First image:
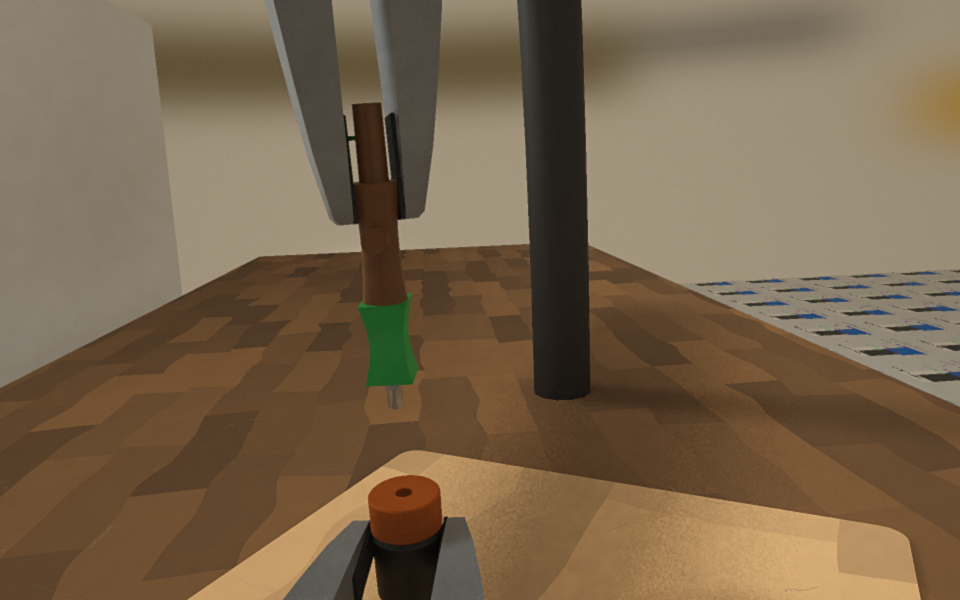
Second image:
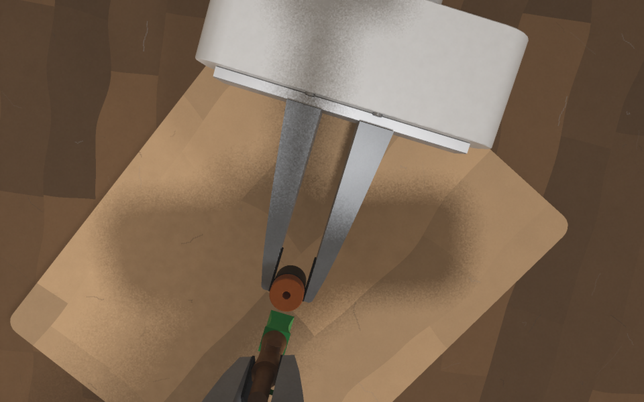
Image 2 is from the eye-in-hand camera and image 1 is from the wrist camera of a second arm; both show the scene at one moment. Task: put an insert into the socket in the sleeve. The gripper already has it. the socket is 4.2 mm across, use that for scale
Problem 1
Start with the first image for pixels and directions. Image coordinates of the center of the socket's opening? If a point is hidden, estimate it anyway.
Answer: (404, 492)
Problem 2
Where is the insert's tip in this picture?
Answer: (395, 406)
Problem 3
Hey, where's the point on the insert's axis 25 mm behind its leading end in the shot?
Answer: (386, 307)
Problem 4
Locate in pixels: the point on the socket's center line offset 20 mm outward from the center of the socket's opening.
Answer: (396, 416)
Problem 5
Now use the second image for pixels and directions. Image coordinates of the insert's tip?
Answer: (281, 318)
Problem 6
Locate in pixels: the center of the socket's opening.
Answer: (286, 295)
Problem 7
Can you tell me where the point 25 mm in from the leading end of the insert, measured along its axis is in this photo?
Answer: (274, 340)
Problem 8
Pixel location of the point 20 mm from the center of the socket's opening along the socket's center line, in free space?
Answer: (282, 309)
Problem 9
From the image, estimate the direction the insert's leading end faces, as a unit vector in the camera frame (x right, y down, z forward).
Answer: [0.02, -0.12, 0.99]
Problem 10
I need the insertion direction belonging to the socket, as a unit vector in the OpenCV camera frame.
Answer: [0.02, -0.12, 0.99]
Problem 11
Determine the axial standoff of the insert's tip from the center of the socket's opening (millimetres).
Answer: 20.9 mm
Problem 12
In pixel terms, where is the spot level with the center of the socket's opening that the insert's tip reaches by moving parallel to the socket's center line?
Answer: (285, 303)
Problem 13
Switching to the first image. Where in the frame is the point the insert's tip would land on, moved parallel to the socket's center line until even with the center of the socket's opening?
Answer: (403, 483)
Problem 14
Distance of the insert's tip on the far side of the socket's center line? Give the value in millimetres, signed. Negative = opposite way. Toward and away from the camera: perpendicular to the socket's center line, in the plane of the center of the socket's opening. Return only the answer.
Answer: +4.2
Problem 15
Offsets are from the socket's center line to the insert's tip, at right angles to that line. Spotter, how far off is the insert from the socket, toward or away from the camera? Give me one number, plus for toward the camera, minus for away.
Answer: -4.2 mm
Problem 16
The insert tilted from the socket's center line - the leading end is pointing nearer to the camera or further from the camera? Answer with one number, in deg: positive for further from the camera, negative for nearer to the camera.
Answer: 0
